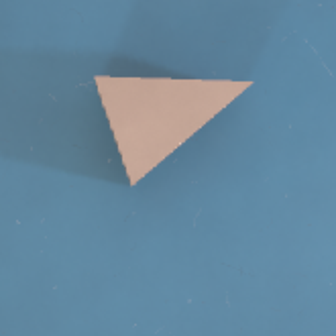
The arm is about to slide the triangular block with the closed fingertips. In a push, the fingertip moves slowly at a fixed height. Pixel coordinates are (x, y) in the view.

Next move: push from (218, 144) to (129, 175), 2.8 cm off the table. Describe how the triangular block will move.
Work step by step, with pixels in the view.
In the view, it goes mostly left.
The center of mass is at (158, 118).
The push's line passes below the center of mass.
Pushing left, below the center of mass, turns it clockwise.
Answer: It slides, and turns clockwise by about 15° (seen from above).
